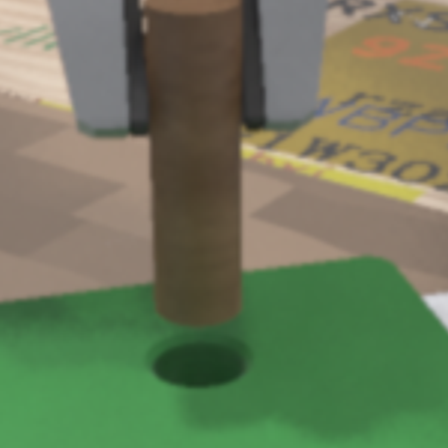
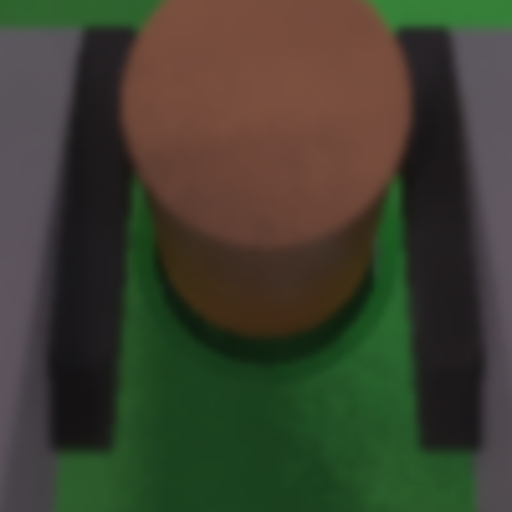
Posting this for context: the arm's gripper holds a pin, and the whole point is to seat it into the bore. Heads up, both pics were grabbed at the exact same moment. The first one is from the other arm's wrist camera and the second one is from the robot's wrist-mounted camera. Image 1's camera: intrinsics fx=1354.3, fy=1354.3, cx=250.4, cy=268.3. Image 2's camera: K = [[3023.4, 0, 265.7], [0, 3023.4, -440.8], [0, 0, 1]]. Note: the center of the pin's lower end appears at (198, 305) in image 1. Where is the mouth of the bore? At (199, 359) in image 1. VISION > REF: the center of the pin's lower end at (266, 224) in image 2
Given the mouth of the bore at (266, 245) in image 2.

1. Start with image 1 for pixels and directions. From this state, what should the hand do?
It's lined up and straight, so guide it straight in.
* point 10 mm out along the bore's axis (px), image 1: (197, 278)
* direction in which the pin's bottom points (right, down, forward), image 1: [0.00, 0.89, 0.45]
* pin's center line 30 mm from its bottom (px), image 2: (266, 117)
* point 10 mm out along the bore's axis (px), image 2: (266, 218)
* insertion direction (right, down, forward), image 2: [0.00, 0.33, 0.94]
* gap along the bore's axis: 6.8 mm
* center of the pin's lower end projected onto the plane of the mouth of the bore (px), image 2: (266, 242)
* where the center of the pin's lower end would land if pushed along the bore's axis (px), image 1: (199, 359)

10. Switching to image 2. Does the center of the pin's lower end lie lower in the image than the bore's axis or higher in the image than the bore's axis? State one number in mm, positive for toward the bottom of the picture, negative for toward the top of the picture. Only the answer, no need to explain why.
-0.1

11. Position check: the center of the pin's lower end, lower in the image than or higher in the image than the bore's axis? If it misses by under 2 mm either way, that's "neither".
neither
